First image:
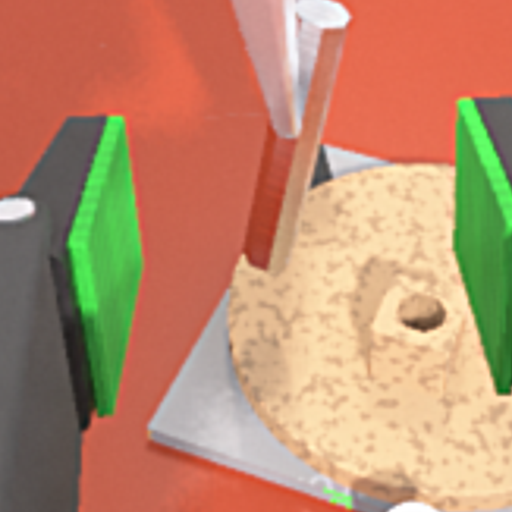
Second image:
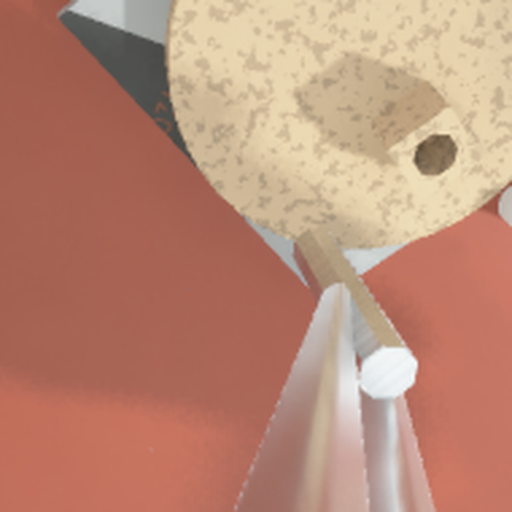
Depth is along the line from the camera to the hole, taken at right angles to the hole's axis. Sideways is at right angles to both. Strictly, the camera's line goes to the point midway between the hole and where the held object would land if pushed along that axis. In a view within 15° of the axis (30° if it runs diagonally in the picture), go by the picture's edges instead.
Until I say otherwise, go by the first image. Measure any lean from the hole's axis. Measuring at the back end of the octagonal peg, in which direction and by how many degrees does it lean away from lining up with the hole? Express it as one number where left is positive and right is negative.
-9°
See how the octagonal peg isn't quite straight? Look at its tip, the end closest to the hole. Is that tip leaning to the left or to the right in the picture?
Left
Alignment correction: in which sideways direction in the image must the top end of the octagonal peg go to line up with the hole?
Left
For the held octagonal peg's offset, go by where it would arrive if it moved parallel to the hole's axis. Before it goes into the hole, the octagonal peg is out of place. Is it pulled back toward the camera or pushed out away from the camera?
Pushed out
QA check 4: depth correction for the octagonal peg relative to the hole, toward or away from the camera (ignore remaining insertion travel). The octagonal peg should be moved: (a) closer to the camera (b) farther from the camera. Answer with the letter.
a
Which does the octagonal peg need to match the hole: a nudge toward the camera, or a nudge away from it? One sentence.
It needs a nudge toward the camera.
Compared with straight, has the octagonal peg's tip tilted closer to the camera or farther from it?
Closer to the camera.
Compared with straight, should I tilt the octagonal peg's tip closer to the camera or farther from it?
Farther from the camera.
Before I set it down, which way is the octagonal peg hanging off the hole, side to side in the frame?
Left
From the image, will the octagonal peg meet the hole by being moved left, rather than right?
No
